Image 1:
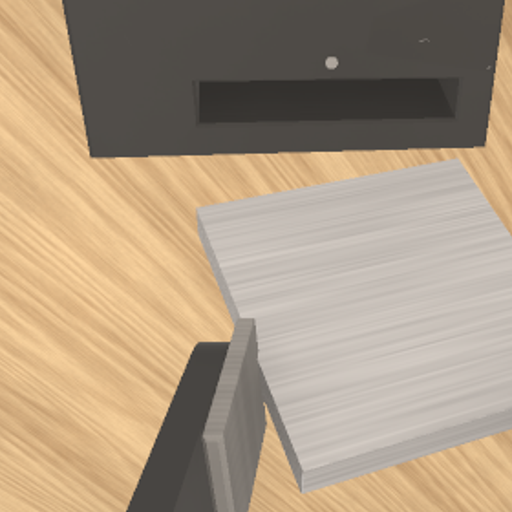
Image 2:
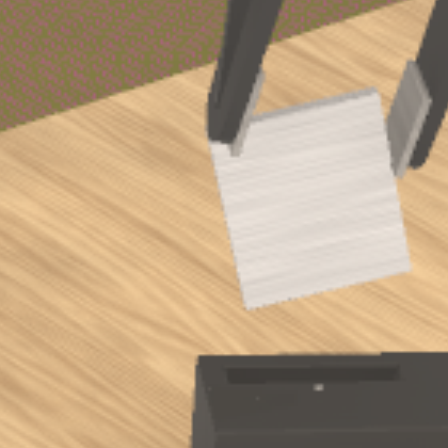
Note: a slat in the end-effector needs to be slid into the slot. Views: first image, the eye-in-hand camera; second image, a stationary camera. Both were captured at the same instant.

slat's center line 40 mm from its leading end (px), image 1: [441, 394]
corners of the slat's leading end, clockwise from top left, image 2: [243, 302], [407, 263], [412, 271], [246, 310]

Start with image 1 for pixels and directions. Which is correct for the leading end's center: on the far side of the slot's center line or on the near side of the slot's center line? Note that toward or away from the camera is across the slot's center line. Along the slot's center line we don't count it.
far side

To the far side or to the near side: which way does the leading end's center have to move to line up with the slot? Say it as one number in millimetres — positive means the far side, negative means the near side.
-4
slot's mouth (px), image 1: [331, 101]
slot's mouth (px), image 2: [313, 373]
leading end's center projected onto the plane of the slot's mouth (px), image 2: [319, 364]
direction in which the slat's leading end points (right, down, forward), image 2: [0.19, 0.87, 0.46]
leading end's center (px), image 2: [327, 287]
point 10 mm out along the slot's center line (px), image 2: [317, 338]
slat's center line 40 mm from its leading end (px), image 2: [296, 134]

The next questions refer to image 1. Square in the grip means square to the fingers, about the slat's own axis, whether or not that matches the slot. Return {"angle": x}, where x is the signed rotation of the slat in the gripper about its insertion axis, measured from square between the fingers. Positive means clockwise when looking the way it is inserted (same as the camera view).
{"angle": 7}

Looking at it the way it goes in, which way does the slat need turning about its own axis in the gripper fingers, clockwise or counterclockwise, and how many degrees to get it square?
7° counterclockwise
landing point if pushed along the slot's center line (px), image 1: [317, 124]
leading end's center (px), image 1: [332, 194]

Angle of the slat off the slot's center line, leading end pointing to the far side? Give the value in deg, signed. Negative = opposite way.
-12

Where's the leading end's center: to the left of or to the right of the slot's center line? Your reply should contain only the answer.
left

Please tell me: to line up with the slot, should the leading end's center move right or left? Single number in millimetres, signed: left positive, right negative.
-3

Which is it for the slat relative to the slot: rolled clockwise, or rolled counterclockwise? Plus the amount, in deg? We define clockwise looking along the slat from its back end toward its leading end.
0 degrees

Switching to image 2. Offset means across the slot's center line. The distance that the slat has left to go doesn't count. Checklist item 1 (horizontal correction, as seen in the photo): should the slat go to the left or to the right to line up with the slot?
Left

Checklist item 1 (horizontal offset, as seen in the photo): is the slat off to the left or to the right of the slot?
Right

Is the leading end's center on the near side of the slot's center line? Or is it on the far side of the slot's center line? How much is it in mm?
far side, 5 mm

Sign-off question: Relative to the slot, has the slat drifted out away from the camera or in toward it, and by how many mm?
Out away from the camera, 5 mm

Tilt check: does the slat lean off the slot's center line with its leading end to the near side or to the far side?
near side

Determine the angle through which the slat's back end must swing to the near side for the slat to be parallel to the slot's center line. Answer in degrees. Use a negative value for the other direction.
6
